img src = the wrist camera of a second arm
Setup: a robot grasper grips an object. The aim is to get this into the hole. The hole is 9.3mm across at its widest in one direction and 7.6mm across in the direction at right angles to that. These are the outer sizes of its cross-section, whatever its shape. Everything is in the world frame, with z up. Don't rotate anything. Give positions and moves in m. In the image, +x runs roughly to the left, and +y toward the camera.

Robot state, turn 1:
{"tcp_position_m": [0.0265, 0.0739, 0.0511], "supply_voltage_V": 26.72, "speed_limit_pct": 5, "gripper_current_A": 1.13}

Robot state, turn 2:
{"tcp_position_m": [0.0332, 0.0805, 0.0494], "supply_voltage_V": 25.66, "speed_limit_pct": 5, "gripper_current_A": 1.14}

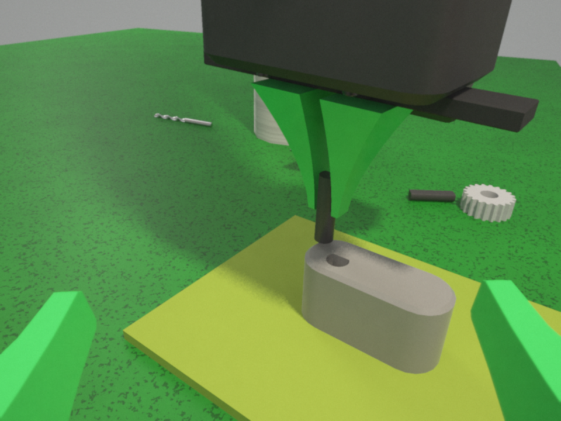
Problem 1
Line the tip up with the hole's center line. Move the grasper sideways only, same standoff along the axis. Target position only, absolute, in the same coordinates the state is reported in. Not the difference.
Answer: [0.0271, 0.0935, 0.0494]

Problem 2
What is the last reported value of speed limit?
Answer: 5%

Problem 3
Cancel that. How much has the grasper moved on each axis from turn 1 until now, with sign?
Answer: [0.0067, 0.0066, -0.0017]
